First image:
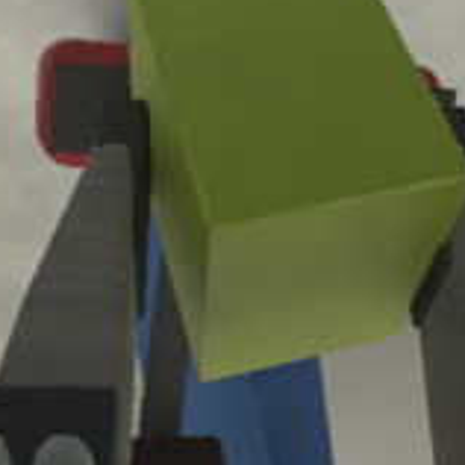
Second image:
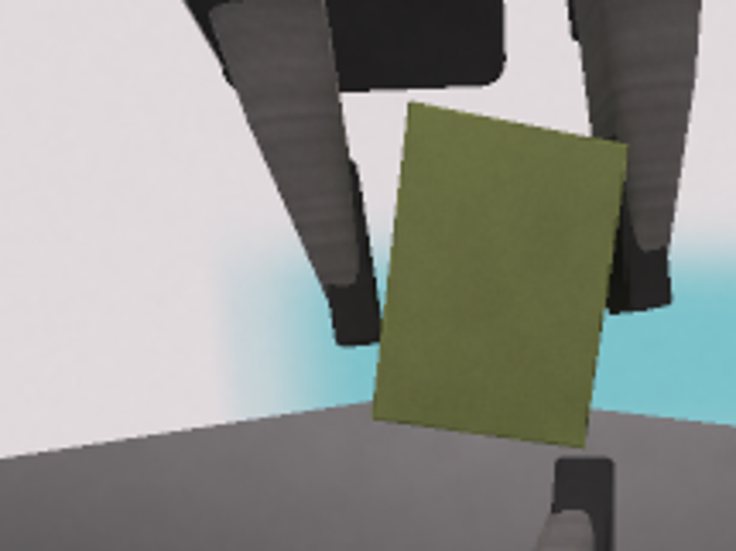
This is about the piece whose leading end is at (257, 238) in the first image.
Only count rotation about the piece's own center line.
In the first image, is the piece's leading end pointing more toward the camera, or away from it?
Away

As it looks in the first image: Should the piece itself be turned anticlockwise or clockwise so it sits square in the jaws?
Clockwise
